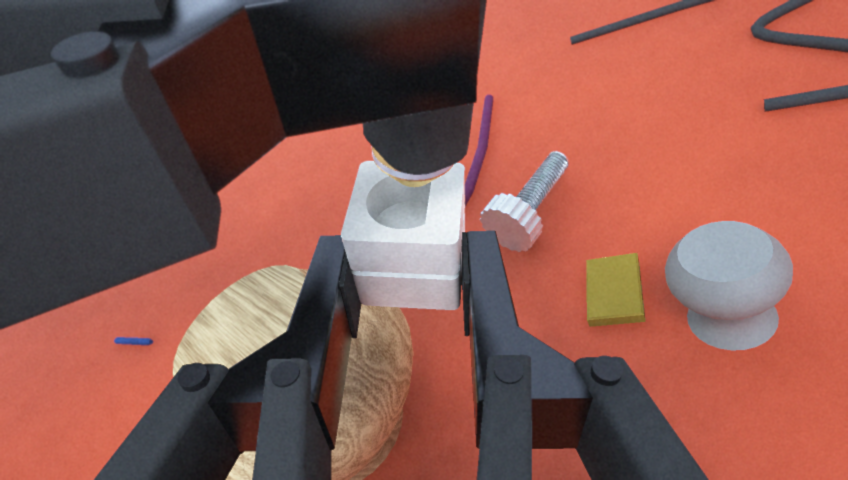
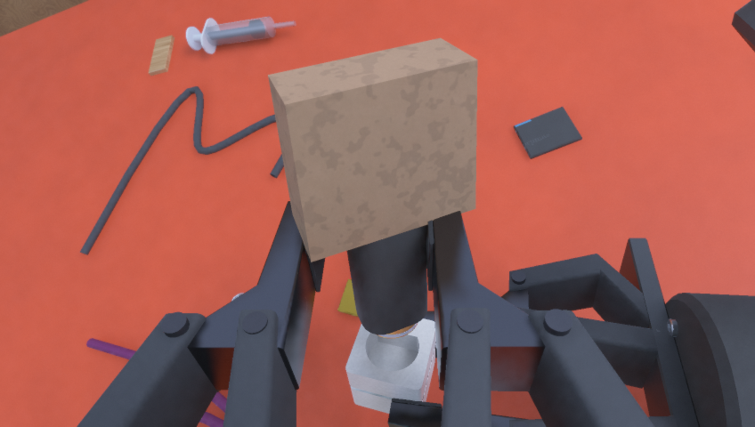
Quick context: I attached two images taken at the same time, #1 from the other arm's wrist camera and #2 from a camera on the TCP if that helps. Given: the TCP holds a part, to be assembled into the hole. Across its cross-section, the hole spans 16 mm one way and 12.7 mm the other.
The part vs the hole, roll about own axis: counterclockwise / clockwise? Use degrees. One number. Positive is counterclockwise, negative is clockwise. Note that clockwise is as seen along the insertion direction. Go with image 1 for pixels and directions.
39.1
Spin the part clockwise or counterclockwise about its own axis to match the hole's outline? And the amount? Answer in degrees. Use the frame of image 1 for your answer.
39.1 degrees clockwise
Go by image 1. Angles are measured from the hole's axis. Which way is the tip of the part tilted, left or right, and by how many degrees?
Left, 6.1 degrees
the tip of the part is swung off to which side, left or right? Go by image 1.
left
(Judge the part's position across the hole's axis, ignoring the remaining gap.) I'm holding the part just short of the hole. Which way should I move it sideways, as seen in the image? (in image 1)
Left.
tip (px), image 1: [413, 174]
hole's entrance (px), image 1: [405, 199]
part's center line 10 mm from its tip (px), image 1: [415, 131]
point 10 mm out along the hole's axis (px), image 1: [400, 161]
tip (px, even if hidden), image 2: [393, 327]
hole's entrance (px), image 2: [392, 345]
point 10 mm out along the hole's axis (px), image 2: [390, 327]
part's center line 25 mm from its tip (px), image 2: [388, 266]
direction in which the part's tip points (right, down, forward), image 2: [0.07, 0.78, 0.63]
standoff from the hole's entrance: 0.67 cm
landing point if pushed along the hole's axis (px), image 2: [394, 339]
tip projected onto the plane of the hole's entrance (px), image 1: [416, 199]
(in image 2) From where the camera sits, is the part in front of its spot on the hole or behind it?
behind
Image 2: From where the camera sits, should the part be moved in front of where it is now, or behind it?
in front
